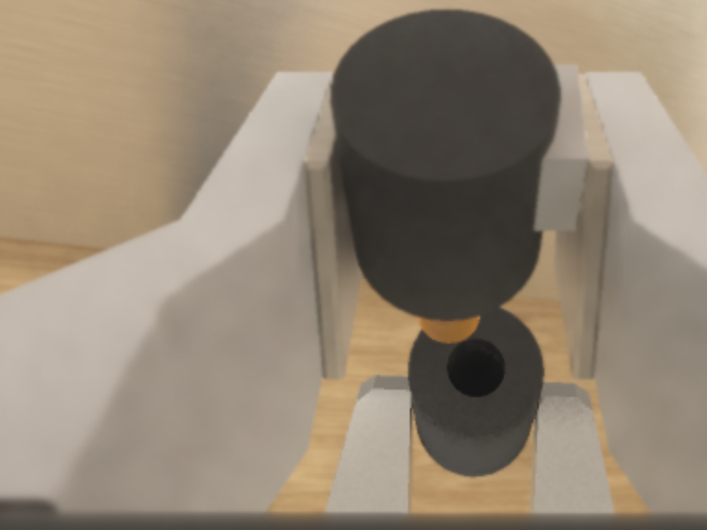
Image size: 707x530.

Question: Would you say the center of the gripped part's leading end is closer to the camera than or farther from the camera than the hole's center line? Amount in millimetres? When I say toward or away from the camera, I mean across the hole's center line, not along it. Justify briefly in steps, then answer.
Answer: Tip at [449, 315], hole at [476, 367]
Gap along the axis ≈ 13.5 mm
Pushed straight in, it lands at [449, 352]
Its miss has a component of 14.3 px farther from the camera
Scale that way ≈ 7.76 px/mm
Offset = 14.3 / 7.76 = 1.8 mm
Answer: farther, 1.8 mm
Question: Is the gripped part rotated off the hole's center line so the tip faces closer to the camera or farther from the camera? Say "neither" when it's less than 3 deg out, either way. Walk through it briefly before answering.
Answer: If it were straight, the gripped part would be seen about 20° from end-on
It's seen about 27° from end-on
Its back end leans 27 - 20 = 7° farther from the camera, so its tip points closer to the camera
Answer: closer
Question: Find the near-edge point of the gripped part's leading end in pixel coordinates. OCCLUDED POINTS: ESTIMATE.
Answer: [448, 344]
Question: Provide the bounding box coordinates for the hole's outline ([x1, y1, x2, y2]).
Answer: [447, 338, 505, 397]
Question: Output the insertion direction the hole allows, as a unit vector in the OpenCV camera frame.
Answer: [0.00, 0.58, 0.82]
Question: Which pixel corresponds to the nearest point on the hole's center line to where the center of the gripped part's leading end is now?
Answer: [478, 331]
